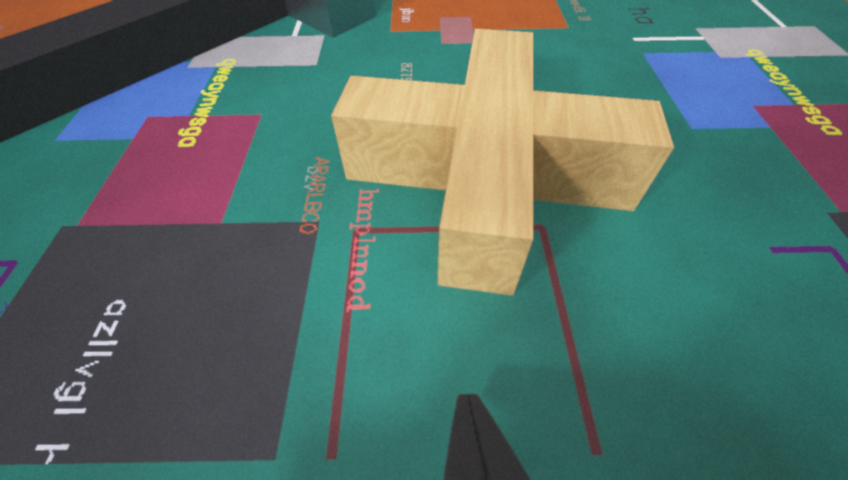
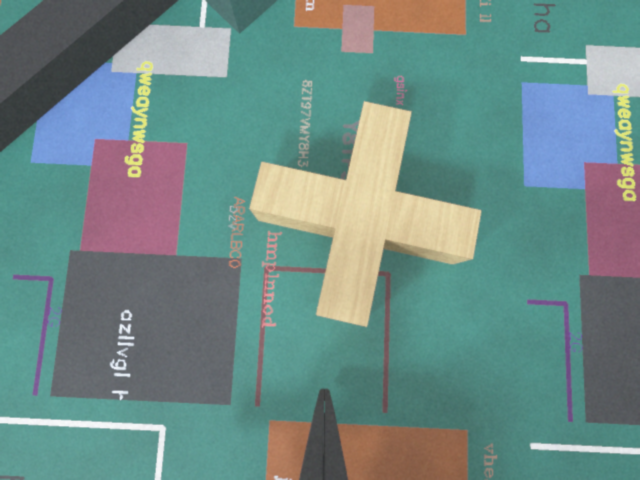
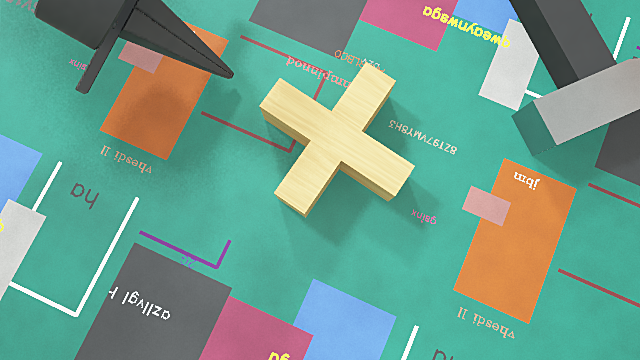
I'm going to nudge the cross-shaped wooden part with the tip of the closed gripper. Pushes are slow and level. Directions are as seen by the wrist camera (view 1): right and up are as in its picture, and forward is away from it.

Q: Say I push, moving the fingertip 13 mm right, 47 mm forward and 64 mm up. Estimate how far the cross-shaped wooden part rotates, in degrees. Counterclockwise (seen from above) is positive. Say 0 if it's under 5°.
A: 0

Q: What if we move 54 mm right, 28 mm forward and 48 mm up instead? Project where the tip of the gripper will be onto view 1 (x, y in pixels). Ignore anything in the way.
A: [633, 209]
